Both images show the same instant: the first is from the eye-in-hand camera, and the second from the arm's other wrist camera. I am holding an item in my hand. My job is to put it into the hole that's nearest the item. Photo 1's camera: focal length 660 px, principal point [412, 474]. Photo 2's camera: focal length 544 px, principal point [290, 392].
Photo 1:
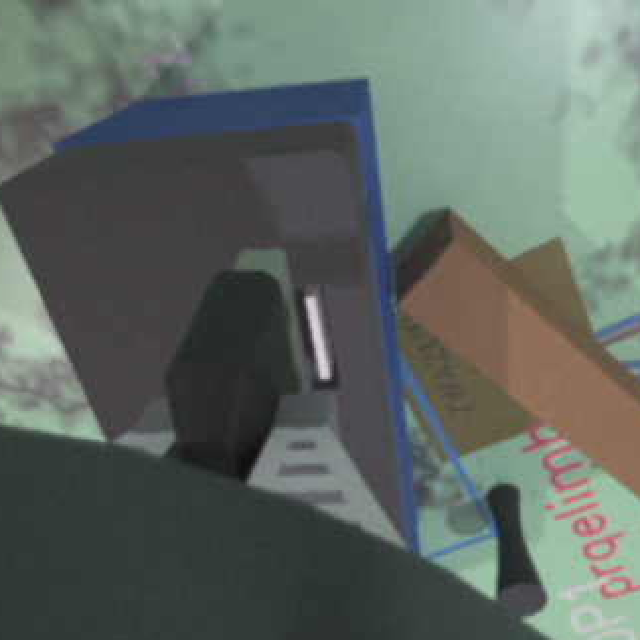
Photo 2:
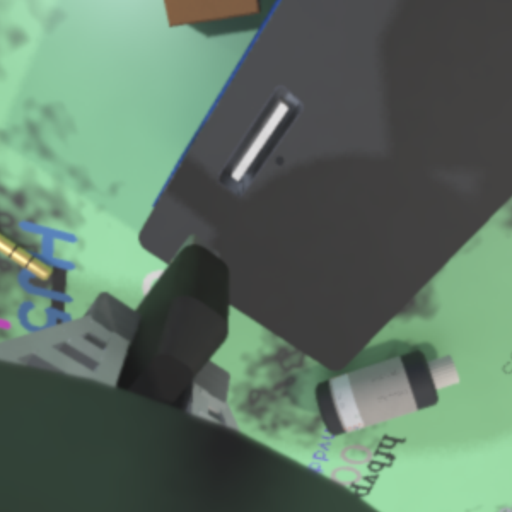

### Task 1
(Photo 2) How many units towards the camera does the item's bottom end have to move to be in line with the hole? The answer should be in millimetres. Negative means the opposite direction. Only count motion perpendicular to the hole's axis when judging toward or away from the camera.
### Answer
22.5
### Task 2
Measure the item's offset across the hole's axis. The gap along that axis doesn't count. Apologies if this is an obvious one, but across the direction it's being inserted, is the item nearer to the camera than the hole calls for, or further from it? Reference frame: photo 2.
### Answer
further
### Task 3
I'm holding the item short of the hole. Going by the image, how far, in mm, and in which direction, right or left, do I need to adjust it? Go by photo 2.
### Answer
10.9 mm, right
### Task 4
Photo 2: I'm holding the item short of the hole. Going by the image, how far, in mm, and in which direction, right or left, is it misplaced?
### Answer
10.9 mm, left
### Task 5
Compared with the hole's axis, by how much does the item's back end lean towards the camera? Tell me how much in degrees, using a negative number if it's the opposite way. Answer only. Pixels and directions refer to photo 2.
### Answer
4
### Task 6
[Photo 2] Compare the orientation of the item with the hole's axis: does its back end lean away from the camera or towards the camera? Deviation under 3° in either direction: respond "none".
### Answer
towards
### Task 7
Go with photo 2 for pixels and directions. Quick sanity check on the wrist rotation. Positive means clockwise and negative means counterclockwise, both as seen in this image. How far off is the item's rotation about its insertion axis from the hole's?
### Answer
3°
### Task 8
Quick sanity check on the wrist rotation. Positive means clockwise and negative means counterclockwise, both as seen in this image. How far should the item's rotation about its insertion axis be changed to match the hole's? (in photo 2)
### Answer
-3°
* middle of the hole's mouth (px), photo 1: [317, 341]
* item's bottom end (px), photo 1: [277, 329]
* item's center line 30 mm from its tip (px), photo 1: [239, 453]
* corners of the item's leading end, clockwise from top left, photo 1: [238, 249], [285, 248], [310, 396], [270, 397]
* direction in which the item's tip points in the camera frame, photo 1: [0.00, -0.67, 0.74]
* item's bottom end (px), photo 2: [168, 294]
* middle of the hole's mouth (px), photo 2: [258, 143]
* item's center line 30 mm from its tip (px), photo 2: [148, 373]
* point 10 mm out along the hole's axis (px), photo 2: [258, 153]
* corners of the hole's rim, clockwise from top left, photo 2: [279, 84], [304, 105], [240, 197], [216, 179]
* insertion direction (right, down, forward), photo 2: [-0.03, -0.59, 0.81]
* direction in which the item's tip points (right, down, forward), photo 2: [-0.09, -0.55, 0.83]
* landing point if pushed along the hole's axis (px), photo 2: [195, 217]
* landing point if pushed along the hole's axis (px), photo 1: [310, 233]
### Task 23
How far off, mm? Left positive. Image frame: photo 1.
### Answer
7.8 mm
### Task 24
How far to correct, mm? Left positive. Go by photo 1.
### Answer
-7.8 mm
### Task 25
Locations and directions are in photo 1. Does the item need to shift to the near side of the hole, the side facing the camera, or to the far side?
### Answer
far
